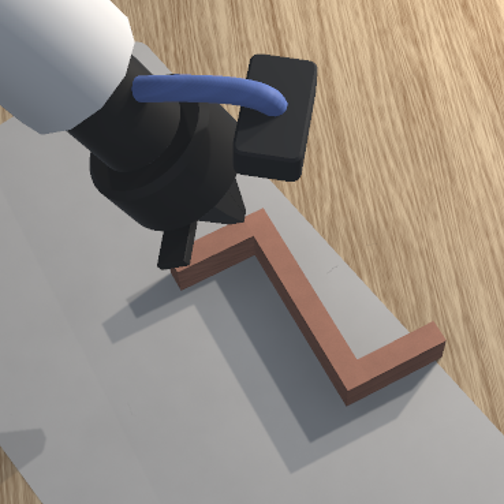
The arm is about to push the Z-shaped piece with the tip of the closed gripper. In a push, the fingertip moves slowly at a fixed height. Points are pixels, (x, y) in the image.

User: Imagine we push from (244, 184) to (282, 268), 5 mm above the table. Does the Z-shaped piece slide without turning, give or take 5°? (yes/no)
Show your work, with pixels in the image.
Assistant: In the image, it goes mostly down.
The center of mass is at (304, 305). Projected to the push's height, it's at (304, 311).
The push's line passes through the center of mass.
Pushing down, through the center of mass, slides it with almost no turn.
Answer: yes
